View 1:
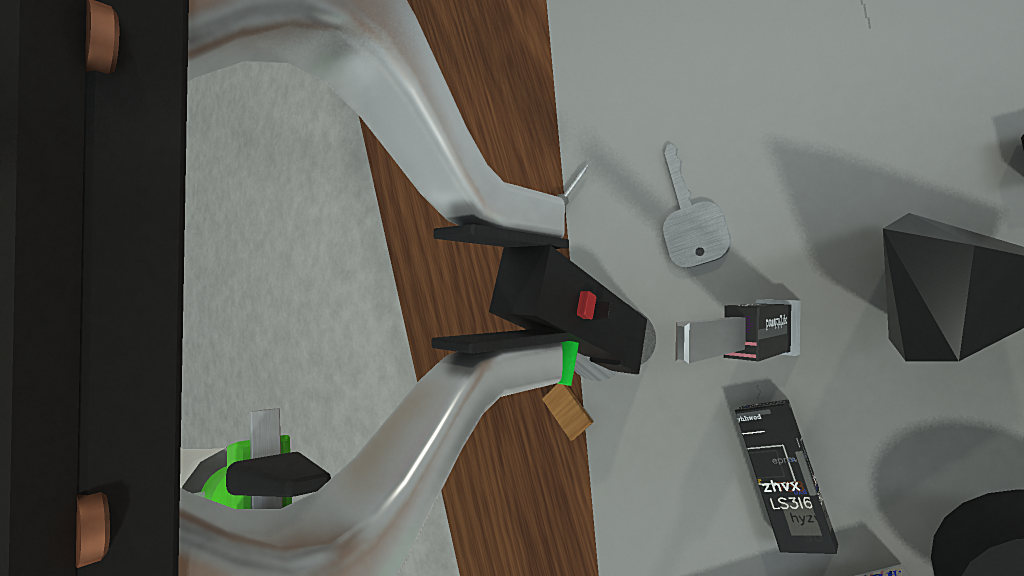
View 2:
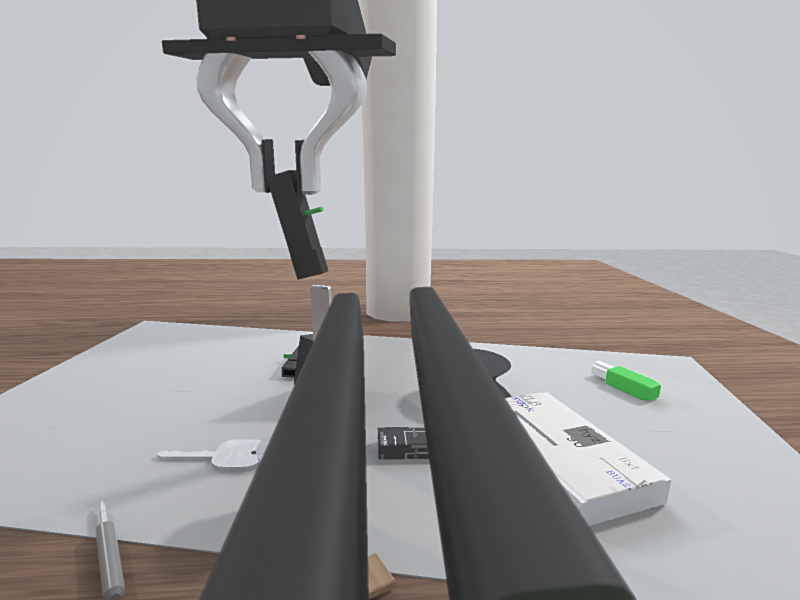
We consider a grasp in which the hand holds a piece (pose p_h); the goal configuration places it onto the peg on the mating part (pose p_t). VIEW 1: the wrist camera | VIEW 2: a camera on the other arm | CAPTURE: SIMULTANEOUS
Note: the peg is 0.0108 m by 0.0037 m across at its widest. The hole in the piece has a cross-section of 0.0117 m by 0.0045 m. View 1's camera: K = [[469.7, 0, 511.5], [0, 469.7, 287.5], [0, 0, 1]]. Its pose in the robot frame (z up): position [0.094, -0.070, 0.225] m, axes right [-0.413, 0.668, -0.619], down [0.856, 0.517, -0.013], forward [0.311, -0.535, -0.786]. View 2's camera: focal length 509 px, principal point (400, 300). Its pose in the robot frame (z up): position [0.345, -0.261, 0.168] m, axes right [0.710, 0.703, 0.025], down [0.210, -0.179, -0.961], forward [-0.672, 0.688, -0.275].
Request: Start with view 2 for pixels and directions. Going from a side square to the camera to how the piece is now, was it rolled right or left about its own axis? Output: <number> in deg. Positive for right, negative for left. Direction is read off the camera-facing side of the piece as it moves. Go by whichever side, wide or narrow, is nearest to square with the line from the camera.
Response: -27

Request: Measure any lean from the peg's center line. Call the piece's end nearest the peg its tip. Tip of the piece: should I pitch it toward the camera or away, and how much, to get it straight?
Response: Away, 13°

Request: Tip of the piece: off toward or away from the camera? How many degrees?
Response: Toward, 13°

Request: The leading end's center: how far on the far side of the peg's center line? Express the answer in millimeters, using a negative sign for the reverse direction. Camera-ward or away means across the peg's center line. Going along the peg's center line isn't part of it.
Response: -10

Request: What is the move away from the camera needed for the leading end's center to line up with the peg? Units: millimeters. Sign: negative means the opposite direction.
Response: 10

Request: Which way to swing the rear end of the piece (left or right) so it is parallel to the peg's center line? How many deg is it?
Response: right, 13°

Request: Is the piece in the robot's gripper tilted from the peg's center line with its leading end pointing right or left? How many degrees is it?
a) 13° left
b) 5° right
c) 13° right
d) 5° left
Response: c
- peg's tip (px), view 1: (680, 342)
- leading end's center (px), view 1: (629, 344)
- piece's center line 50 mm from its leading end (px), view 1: (529, 285)
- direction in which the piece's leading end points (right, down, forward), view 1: [0.56, 0.31, 0.76]
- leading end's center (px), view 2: (313, 275)
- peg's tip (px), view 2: (320, 285)
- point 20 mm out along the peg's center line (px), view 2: (318, 250)
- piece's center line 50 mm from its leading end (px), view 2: (284, 180)
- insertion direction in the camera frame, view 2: [0.00, 0.93, 0.36]
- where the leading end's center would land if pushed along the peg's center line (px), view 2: (314, 292)
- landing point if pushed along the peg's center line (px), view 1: (645, 342)
